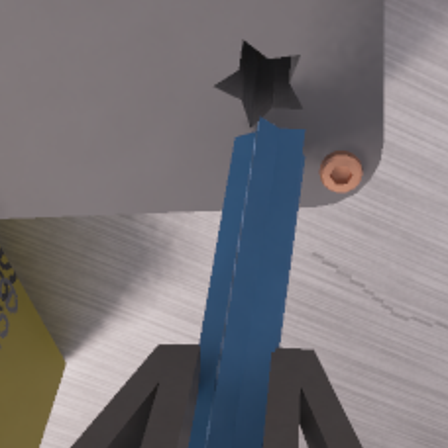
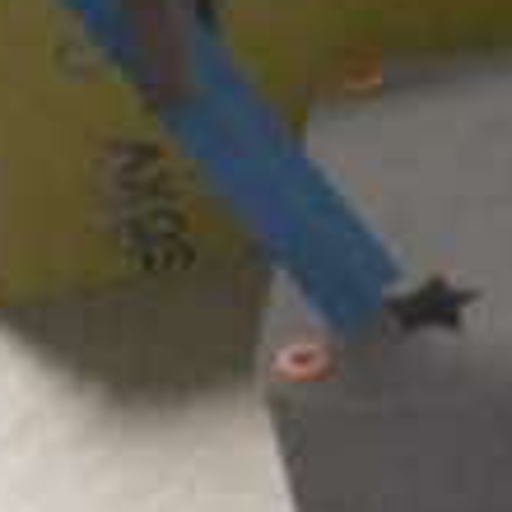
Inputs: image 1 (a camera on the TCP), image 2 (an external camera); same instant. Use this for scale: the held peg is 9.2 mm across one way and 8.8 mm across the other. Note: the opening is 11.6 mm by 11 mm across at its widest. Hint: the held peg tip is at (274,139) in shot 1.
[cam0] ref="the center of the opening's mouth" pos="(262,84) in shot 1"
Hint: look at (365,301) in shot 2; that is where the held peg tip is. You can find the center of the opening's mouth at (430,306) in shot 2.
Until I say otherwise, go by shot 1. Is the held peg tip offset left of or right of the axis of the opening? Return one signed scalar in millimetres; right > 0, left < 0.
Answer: 2.1

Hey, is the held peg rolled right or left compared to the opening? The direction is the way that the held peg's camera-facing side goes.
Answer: Right

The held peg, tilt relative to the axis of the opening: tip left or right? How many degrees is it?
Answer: Right, 3°

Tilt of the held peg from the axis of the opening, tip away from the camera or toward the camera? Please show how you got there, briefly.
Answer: Tip at (274,139)
30 mm back along its center line: (240,359)
If it were straight, that would be at (263,275)
The difference has a component of 106.4 px away from the camera
At about 7.61 px/mm, that's 106.4 / 7.61 = 14.0 mm
Its rear end leans asin(14.0 / 30) = 28° that way, so its tip points toward the camera
Answer: Toward

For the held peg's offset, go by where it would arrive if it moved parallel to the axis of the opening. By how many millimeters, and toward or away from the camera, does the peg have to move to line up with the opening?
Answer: 6.1 mm toward the camera.

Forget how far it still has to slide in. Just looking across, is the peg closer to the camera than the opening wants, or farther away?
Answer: farther away
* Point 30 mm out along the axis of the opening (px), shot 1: (248,208)
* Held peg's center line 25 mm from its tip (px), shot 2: (216,117)
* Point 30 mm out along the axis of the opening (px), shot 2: (377,64)
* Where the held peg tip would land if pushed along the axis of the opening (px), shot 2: (369,318)
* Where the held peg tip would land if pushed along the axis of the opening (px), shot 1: (274,131)

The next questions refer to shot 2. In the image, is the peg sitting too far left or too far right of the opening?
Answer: Left
